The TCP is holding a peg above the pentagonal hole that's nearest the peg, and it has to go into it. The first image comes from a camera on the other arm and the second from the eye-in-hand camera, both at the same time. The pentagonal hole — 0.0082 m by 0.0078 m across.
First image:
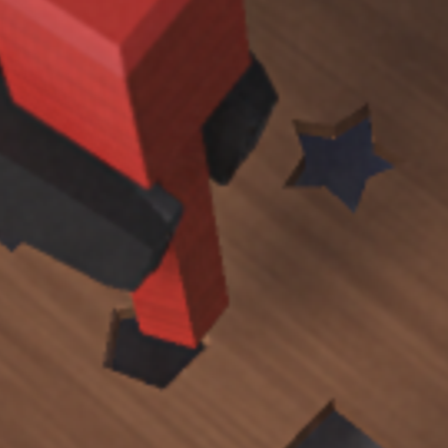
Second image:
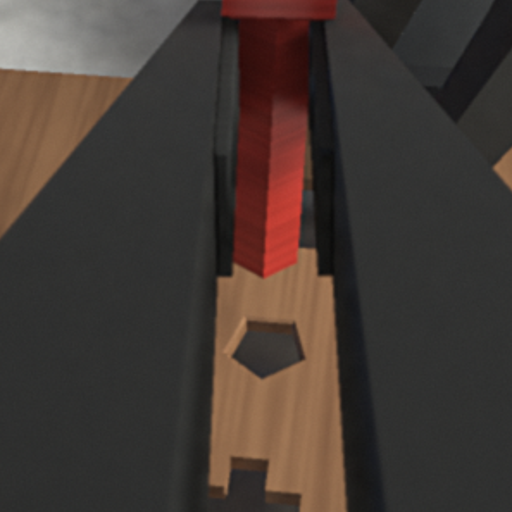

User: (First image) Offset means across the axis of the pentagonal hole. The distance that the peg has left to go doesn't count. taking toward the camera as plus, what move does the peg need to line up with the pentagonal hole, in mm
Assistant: -3.0 mm

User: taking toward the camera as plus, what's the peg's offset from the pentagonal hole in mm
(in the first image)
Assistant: +3.0 mm

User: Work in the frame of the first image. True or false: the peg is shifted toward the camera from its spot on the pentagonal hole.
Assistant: True

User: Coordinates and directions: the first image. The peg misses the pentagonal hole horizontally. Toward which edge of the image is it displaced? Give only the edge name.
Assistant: right

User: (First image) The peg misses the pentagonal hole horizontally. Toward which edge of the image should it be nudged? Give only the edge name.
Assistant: left

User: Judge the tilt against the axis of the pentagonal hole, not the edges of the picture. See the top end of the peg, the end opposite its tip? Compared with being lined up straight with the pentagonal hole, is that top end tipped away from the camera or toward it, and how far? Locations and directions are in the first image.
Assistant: Toward the camera, 5 degrees.

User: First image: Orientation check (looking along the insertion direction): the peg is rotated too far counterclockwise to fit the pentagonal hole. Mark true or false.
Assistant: True
